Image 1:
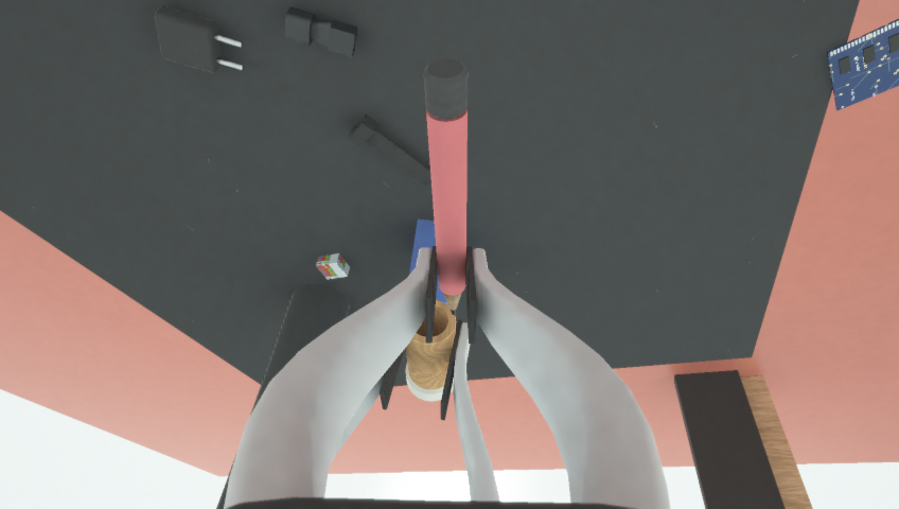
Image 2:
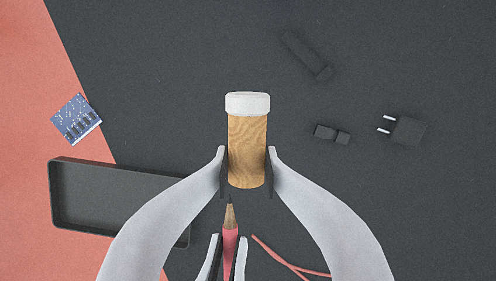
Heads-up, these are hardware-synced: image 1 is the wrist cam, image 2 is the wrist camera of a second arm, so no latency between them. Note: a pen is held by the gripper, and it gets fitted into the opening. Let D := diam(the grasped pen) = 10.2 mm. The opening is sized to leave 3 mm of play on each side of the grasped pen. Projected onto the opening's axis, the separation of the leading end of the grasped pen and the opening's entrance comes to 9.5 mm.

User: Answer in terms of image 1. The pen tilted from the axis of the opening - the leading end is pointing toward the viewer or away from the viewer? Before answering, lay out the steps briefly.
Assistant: If it were straight, the pen would be seen about 33° from end-on
It's seen about 31° from end-on
Its back end leans 33 - 31 = 2° toward the viewer, so its leading end points away from the viewer
Answer: Away
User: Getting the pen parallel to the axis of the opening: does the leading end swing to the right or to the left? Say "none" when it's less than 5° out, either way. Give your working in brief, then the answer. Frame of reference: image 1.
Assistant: Leading end at (453, 314)
50 mm back along its center line: (450, 235)
If it were straight, that would be at (455, 229)
The difference has a component of 4.8 px to the left
At about 3.05 px/mm, that's 4.8 / 3.05 = 1.6 mm
Its back end leans asin(1.6 / 50) = 2° that way, so its leading end points to the right
Answer: none
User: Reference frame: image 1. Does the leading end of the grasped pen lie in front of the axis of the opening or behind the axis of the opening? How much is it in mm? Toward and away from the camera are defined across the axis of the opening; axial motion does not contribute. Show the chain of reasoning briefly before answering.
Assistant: Image 1: leading end at (453, 314), opening at (429, 320)
Image 2: leading end at (229, 194), opening at (246, 180)
Let g be the gap along the axis, d the offset away from image 1's camera, and s the offset to the right in image 1
s ≈ 10.1 mm
In image 1 it looks 2.1 mm out along the axis: 0.54 g + 0.84 d - 0.04 s = 2.1
In image 2 it looks 9.1 mm out along the axis: 0.91 g - 0.41 d - 0.08 s = 9.1
Solving: g = 9.5 mm, d = -3.1 mm
Answer: In front, 3.1 mm
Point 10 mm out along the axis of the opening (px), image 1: (428, 307)
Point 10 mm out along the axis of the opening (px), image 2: (245, 195)
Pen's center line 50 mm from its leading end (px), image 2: (230, 262)
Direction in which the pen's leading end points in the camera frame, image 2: [0.00, -0.98, -0.22]
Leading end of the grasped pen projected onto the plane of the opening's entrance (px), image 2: (229, 181)
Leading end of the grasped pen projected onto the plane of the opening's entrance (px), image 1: (453, 326)
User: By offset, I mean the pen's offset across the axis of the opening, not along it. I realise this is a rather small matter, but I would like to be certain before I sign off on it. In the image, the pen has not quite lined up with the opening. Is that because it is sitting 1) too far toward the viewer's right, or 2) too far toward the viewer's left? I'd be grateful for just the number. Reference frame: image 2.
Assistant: 2
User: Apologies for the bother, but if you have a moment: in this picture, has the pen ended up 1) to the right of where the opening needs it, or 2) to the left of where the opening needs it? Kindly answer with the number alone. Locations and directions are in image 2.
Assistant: 2
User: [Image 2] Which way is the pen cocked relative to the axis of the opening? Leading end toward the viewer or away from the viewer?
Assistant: Away
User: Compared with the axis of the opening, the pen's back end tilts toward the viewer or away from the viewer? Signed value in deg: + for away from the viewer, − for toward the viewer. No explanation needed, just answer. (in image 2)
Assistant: -3
